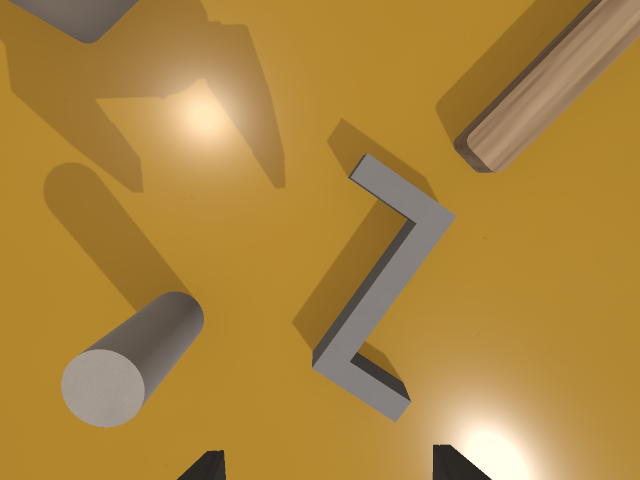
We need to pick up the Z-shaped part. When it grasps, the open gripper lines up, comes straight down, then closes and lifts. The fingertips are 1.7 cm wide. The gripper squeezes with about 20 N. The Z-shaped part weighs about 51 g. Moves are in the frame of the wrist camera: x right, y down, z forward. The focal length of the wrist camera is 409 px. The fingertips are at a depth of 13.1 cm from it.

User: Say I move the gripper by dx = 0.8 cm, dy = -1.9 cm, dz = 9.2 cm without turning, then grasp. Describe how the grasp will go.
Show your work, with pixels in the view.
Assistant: Open fingertips: (279, 342) and (400, 338)
Their height above the table: 1.2 cm
Way in: clear.
The fingers overlap it by 1.0 cm from their tips.
Width at the pads: 2.9 cm
Once gripped, the pads press on it head-on.
Weight: about 51 g
Center of mass: (379, 288), 3.5 cm horizontally from the middle of where it's gripped
The pads can hold that.
Answer: It's held firmly, and lifts cleanly.

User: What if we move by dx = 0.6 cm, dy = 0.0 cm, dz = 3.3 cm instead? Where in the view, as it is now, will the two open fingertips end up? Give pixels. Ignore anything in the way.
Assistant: (260, 426) and (426, 422)

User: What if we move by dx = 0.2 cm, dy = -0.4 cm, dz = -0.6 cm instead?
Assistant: (226, 471) and (442, 466)

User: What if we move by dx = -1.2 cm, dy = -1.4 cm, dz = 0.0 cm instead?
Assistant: (187, 430) and (394, 425)

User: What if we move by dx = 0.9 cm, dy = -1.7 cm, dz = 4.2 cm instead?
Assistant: (270, 377) and (426, 372)

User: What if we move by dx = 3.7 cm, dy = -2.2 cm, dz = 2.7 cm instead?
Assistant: (339, 375) and (509, 370)

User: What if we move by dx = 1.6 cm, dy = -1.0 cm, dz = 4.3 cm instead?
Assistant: (287, 391) and (443, 387)
